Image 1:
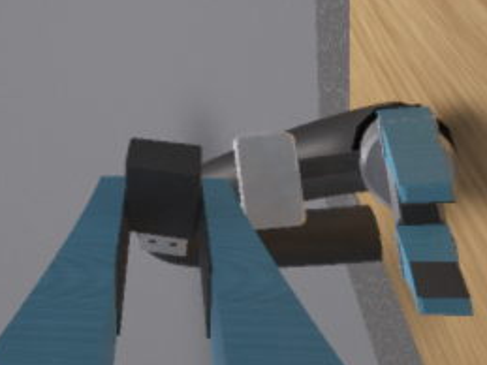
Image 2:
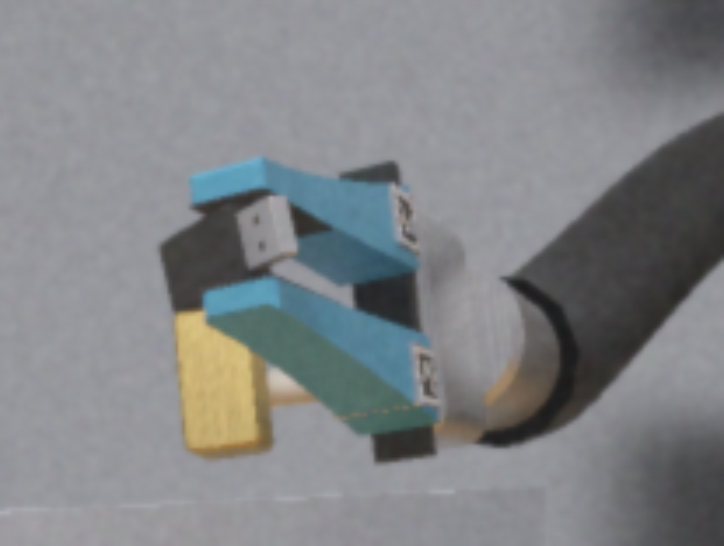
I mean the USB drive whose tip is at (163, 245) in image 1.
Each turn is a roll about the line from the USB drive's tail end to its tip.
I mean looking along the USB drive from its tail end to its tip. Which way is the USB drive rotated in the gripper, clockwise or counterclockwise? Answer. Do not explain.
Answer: Clockwise
